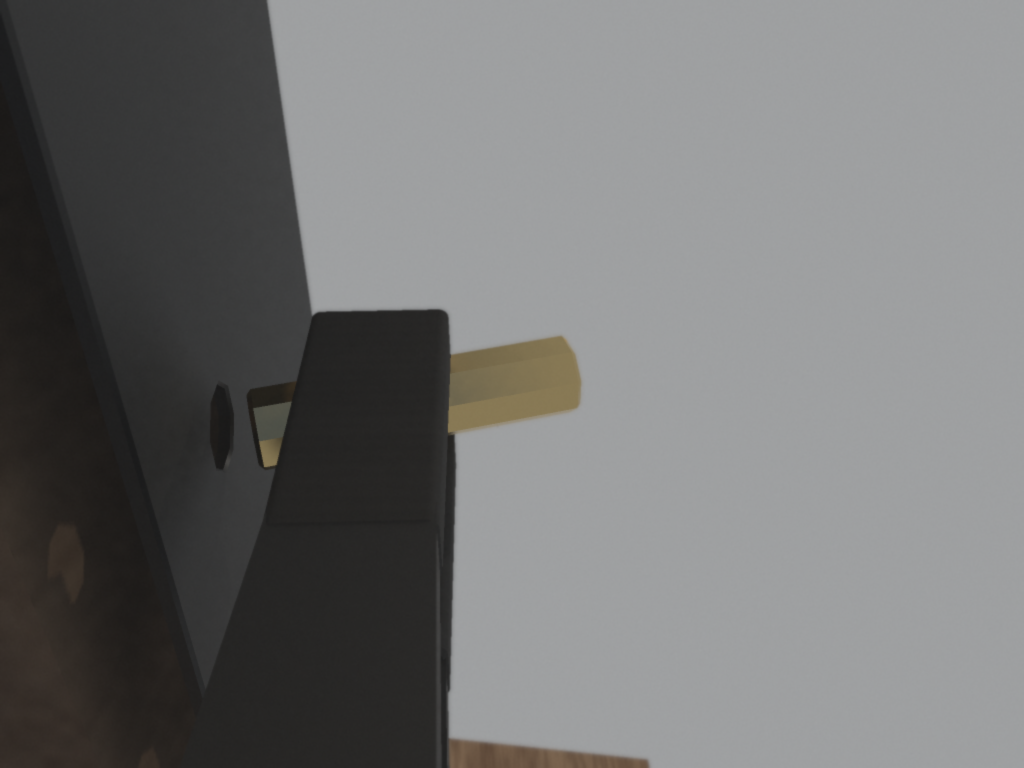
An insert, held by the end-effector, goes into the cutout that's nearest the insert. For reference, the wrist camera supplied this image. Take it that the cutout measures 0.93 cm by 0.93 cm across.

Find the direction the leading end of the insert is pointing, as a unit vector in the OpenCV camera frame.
[-0.96, 0.17, -0.22]
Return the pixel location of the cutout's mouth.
(222, 427)
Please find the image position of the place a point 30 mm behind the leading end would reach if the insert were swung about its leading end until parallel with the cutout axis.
(522, 425)
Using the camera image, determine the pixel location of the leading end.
(253, 430)
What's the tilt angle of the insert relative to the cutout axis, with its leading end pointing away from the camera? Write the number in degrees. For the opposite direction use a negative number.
-11.7
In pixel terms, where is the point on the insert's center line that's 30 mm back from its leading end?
(511, 384)
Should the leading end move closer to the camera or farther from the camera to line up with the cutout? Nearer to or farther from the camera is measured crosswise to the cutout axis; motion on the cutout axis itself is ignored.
Farther
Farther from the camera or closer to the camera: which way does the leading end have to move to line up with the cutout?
Farther
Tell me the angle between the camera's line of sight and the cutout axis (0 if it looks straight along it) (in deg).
75.2°
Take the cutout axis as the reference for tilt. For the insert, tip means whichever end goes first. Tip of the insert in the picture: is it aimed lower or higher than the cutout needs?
lower
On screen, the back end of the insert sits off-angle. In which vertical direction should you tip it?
Down
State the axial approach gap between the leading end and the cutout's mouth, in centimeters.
0.4 cm
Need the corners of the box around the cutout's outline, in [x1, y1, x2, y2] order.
[210, 384, 233, 469]
